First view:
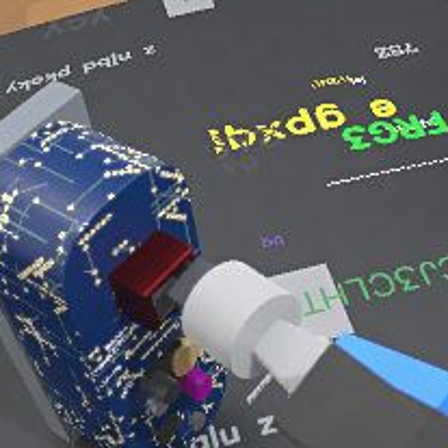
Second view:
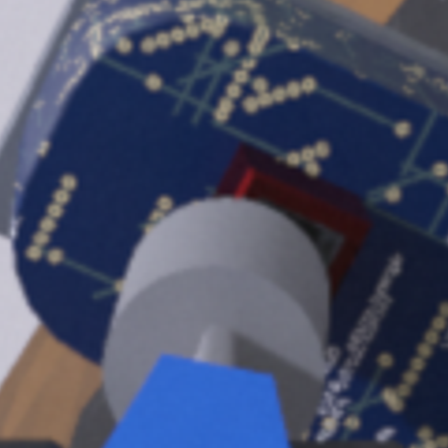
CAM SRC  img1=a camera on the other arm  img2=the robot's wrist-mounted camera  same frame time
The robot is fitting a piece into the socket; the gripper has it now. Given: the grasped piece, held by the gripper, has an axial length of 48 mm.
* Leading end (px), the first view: (189, 282)
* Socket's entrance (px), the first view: (173, 291)
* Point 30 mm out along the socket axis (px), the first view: (321, 375)
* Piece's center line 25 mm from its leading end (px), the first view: (299, 359)
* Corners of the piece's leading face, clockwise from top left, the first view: (198, 255), (212, 273), (180, 309), (165, 292)
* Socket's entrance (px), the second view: (274, 270)
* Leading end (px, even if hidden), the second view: (233, 257)
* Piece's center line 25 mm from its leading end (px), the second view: (203, 425)
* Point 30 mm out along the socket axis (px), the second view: (326, 436)
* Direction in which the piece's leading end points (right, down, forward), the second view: [0.09, -0.28, 0.96]
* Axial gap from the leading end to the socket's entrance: 4 mm
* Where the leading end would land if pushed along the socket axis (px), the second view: (229, 241)
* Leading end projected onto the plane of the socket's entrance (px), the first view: (172, 273)
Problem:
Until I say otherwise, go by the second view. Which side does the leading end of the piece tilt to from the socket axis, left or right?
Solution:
Right
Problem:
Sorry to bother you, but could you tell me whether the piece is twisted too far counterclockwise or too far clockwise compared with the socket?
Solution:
Counterclockwise
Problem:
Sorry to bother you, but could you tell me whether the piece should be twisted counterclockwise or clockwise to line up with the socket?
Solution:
Clockwise
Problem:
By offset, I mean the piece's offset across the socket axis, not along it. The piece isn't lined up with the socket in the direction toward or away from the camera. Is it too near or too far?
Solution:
Too near
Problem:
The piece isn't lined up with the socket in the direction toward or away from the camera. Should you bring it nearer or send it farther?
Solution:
Farther
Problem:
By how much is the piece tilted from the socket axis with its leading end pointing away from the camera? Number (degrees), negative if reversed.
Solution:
-2
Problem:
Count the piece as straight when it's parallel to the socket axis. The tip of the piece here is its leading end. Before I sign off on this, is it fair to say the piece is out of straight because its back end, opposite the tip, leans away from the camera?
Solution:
Yes
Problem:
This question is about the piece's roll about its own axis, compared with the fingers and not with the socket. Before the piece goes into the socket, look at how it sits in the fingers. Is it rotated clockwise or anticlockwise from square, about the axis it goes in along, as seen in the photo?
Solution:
It's rotated clockwise from square.
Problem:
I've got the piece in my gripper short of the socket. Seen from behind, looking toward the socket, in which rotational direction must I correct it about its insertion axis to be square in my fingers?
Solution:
Counter-clockwise
